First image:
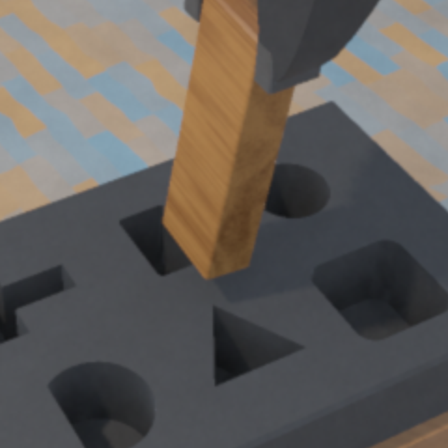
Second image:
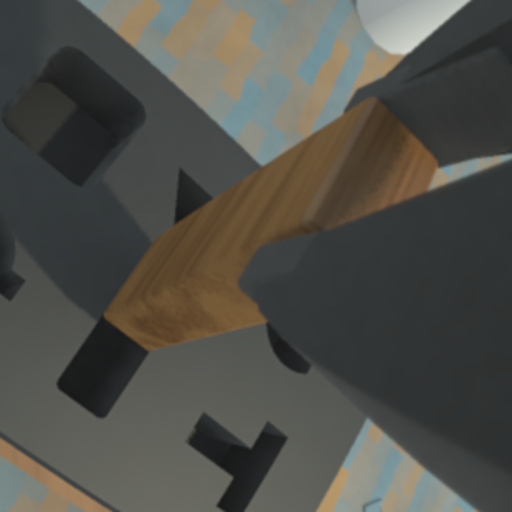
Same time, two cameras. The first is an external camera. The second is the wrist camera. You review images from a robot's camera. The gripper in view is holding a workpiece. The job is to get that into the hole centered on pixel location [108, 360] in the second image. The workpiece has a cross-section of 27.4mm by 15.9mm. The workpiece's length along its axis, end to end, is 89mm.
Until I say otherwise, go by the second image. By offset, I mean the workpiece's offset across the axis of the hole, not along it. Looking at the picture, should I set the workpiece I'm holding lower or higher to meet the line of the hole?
lower

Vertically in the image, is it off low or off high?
High

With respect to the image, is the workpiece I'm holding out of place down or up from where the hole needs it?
up

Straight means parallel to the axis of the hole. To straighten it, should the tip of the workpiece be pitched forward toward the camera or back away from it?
The tip should be pitched forward toward the camera.

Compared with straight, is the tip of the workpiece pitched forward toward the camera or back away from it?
The tip is pitched back away from the camera.

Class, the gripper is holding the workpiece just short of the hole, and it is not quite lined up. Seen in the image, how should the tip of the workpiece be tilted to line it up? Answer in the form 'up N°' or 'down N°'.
up 5.8°

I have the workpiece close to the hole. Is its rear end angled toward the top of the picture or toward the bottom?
Top

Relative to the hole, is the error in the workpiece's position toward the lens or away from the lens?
Away from the lens
